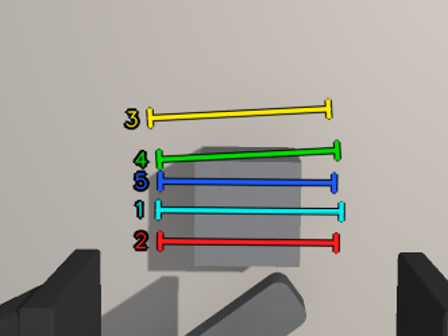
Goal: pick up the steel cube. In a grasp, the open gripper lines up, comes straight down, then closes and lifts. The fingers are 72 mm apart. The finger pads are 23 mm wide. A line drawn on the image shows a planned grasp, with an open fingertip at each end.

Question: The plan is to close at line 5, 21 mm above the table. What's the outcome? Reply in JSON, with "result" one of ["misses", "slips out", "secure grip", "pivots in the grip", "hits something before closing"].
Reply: {"result": "secure grip"}
